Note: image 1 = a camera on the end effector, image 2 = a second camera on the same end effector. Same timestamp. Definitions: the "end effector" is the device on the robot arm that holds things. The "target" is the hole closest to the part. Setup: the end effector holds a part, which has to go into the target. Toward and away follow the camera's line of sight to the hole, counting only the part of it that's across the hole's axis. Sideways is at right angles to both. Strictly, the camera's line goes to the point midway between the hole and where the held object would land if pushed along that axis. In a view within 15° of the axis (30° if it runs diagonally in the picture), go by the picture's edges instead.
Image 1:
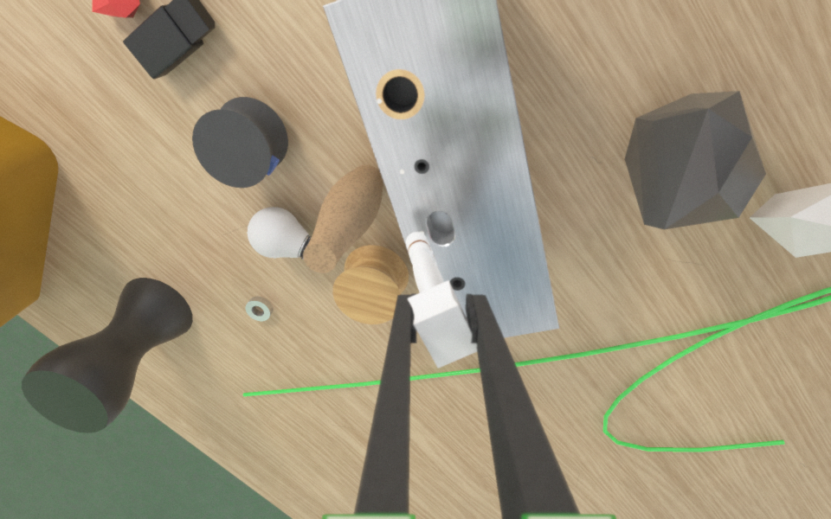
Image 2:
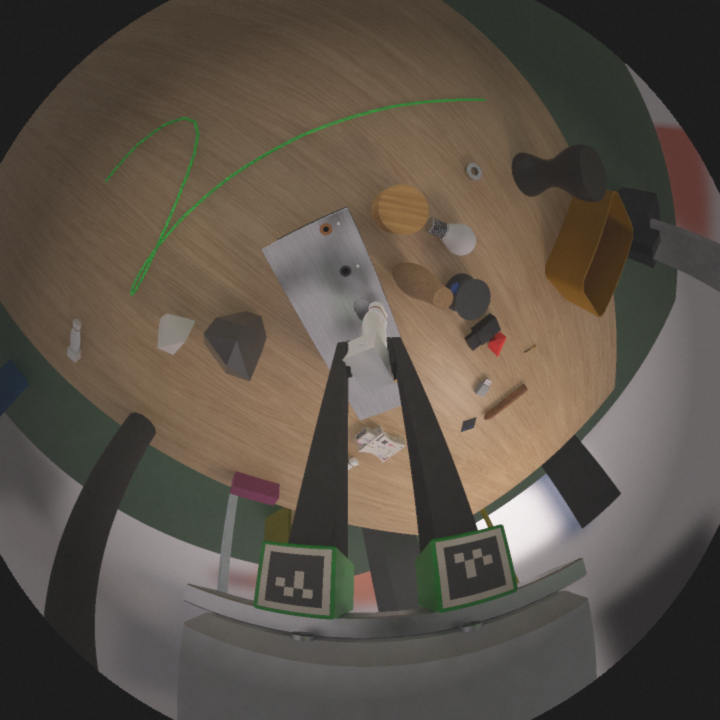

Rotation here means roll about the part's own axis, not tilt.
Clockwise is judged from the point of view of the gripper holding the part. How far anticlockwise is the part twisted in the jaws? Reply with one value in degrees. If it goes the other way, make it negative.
23
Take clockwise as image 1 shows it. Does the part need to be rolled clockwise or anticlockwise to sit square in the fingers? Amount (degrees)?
Clockwise, 23°
